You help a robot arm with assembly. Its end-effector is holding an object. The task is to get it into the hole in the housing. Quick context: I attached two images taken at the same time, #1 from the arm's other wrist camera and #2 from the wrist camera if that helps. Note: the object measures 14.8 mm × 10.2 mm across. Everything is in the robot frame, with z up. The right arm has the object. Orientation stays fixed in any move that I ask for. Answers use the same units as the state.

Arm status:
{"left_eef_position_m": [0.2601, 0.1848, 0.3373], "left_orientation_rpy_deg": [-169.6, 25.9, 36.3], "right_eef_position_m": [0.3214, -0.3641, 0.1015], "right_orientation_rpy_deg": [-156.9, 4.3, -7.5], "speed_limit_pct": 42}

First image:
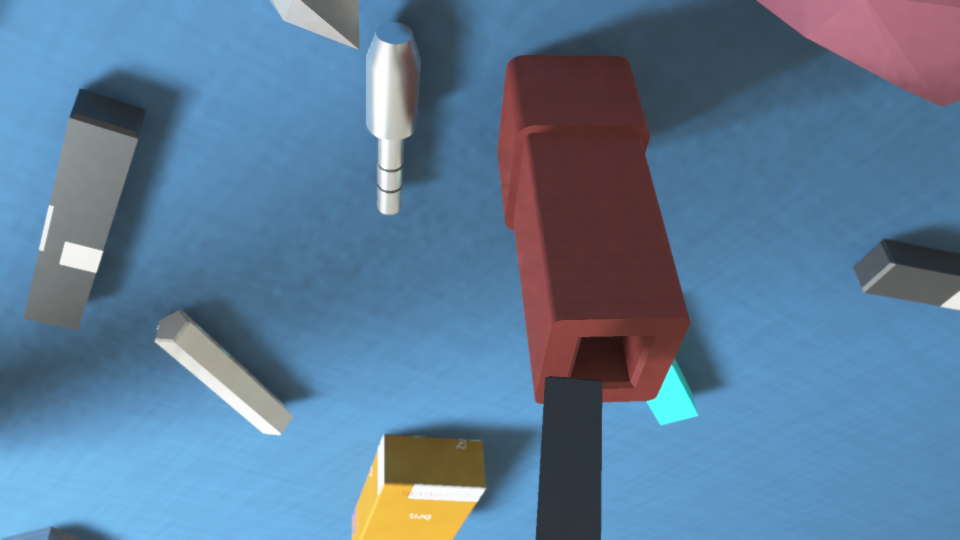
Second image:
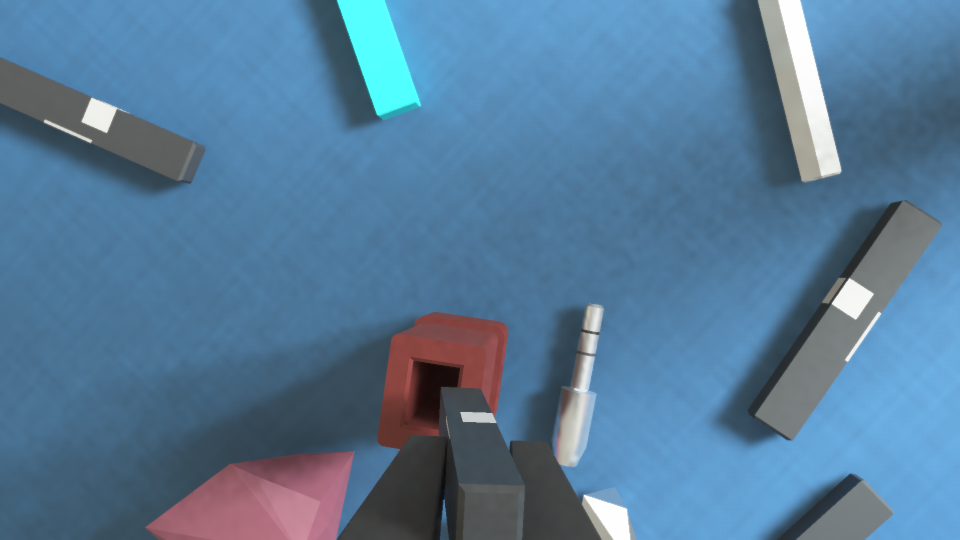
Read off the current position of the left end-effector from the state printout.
[0.2601, 0.1848, 0.3373]
